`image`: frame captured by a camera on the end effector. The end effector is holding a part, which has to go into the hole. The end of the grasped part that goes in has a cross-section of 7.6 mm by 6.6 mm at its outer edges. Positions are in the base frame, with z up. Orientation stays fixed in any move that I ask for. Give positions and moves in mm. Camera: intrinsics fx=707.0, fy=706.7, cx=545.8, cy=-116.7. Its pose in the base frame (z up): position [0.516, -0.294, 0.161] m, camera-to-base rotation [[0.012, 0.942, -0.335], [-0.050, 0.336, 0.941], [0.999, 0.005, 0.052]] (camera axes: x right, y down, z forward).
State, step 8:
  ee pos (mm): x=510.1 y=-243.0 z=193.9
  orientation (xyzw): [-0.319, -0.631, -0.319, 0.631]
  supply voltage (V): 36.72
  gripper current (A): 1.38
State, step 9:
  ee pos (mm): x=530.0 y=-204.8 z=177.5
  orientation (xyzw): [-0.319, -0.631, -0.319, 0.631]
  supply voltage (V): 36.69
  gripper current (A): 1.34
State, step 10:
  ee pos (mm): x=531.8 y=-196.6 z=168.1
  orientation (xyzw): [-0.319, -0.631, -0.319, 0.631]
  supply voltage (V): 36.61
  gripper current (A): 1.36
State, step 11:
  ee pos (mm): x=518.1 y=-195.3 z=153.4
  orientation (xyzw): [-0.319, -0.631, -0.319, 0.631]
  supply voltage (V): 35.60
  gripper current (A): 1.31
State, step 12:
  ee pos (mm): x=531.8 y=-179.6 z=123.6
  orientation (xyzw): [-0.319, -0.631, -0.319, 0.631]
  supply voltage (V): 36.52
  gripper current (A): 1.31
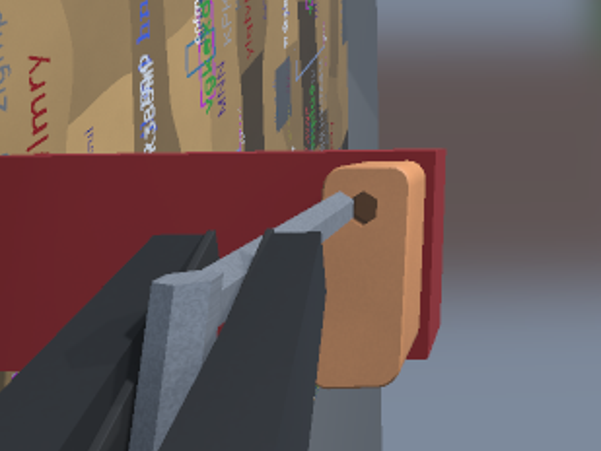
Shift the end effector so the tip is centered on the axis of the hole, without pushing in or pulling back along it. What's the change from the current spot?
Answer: x=1.3 y=0.0 z=2.5
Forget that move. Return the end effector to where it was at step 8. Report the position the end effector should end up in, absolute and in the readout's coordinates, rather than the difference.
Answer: x=510.1 y=-243.0 z=193.9
